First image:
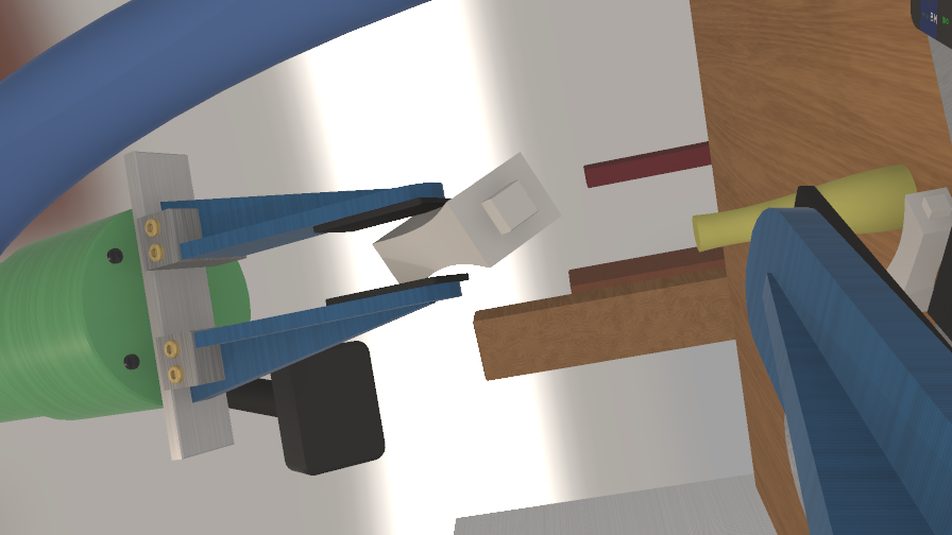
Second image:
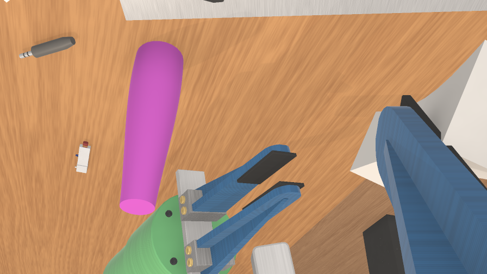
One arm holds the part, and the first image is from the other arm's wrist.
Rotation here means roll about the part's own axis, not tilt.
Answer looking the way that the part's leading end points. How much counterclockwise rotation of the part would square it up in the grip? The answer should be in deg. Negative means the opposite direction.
+25
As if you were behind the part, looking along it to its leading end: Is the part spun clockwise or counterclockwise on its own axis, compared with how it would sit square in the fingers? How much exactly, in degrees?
25° clockwise
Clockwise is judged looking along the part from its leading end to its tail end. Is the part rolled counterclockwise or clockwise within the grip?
counterclockwise
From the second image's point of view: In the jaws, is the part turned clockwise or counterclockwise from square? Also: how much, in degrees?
25° clockwise
